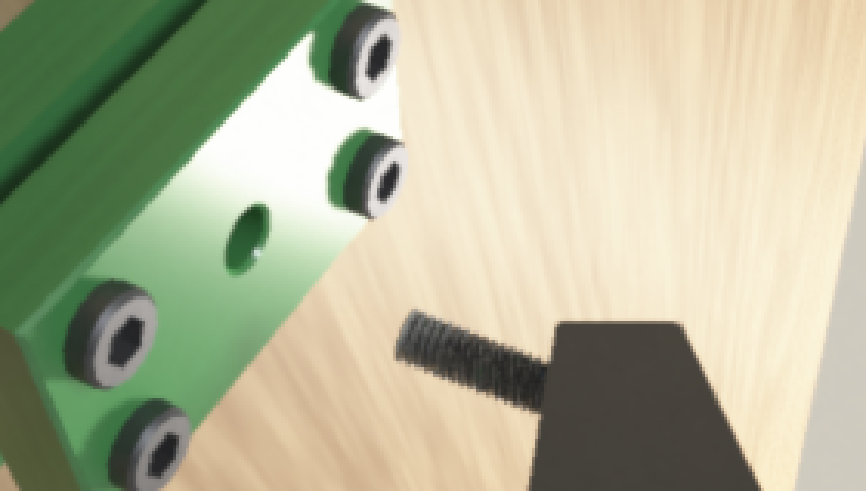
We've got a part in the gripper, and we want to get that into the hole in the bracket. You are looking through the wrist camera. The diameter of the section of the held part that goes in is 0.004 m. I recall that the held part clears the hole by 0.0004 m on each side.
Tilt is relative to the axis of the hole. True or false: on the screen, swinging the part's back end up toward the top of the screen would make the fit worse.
True
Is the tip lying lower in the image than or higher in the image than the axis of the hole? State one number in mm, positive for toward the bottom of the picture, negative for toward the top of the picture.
1.6
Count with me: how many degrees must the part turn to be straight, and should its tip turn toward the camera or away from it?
9 degrees, away from the camera.
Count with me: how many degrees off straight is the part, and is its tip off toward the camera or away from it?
9 degrees, toward the camera.
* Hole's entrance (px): [248, 239]
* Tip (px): [404, 334]
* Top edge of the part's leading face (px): [415, 306]
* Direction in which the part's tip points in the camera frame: [-0.92, -0.37, 0.16]
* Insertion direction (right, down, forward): [-0.87, -0.39, 0.31]
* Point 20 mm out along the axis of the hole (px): [496, 348]
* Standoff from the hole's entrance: 14.1 mm
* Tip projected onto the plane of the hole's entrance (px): [232, 257]
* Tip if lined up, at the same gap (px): [419, 314]
